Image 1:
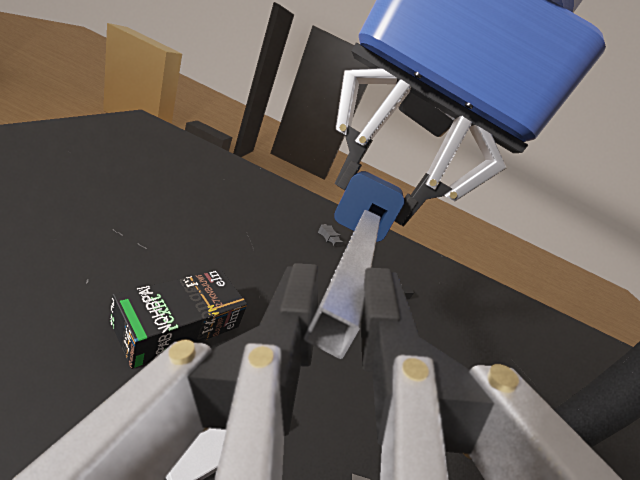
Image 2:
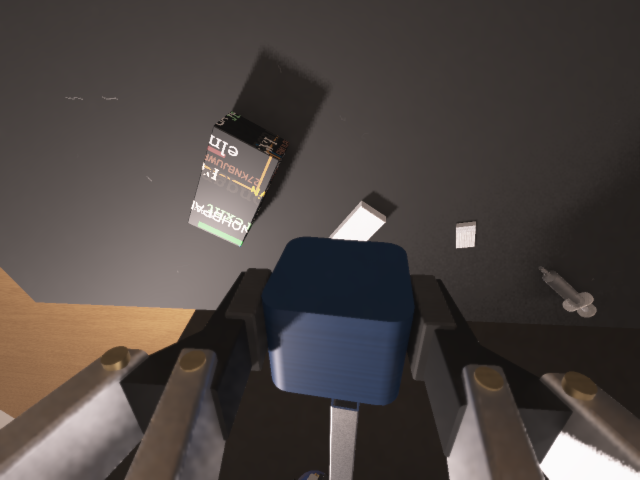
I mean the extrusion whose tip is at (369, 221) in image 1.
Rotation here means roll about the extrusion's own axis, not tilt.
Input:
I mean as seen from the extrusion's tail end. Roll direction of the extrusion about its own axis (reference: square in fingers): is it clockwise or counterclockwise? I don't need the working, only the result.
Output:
Clockwise

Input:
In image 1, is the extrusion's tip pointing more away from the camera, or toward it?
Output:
Away

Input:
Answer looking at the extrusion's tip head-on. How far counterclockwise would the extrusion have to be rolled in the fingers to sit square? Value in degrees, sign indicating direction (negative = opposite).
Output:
-22
